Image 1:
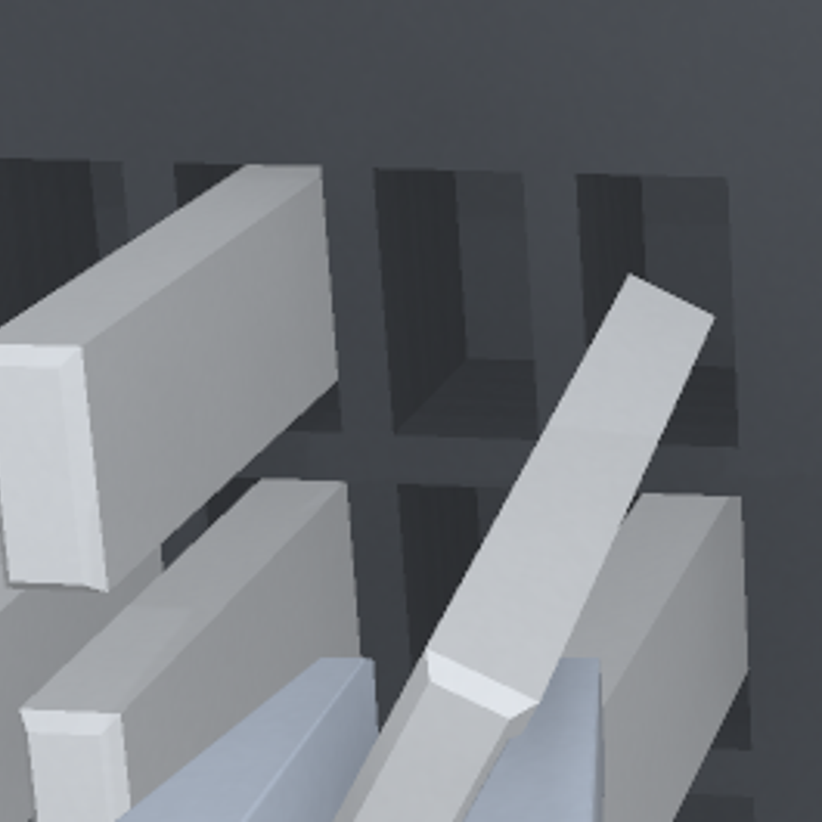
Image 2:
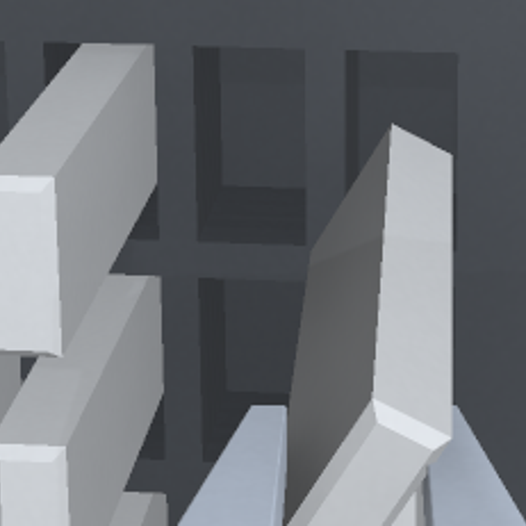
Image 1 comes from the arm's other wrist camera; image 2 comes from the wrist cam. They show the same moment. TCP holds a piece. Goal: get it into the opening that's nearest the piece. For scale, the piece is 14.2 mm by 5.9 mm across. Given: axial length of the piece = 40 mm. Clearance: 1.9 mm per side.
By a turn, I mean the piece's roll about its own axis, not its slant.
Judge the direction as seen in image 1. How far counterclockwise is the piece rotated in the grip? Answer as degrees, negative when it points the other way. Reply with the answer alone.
-29
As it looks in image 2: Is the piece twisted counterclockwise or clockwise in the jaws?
clockwise
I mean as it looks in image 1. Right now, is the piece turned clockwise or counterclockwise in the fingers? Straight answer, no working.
clockwise
